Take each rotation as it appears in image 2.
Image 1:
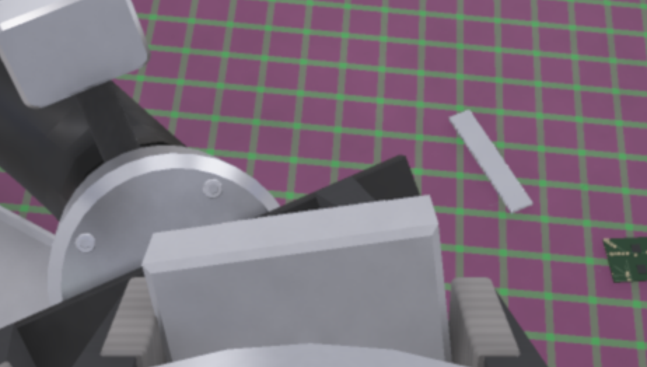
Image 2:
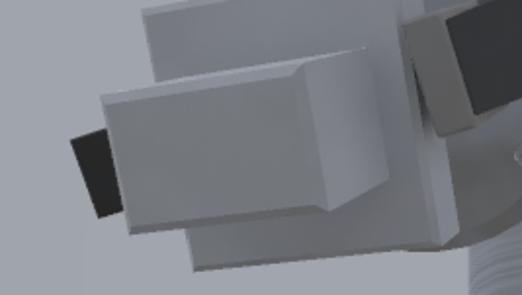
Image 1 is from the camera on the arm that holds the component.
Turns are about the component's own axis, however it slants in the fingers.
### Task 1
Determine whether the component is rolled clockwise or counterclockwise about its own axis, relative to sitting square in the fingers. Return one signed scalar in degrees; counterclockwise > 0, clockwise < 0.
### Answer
-9
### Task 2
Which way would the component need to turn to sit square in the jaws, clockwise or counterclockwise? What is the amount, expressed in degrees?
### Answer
counterclockwise, 9°
